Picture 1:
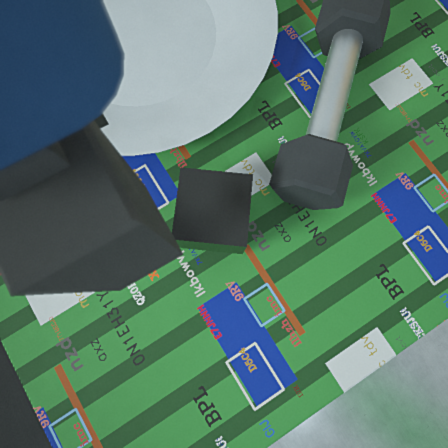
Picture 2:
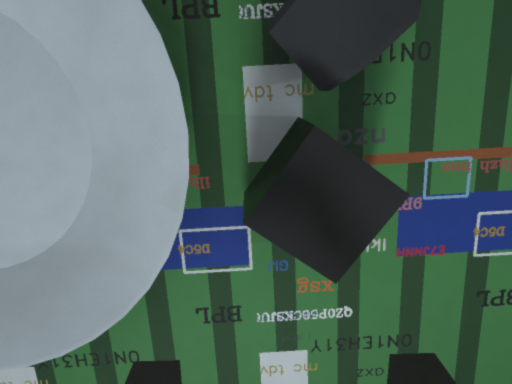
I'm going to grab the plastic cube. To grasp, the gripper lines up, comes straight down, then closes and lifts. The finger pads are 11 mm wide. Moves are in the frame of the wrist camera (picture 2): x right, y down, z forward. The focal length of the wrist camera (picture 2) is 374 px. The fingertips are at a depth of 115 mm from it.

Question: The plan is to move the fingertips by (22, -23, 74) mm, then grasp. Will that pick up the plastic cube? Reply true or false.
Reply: false

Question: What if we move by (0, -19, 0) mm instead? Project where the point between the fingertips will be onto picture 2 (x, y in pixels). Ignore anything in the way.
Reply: (284, 304)

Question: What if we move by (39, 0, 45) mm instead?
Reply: (368, 318)
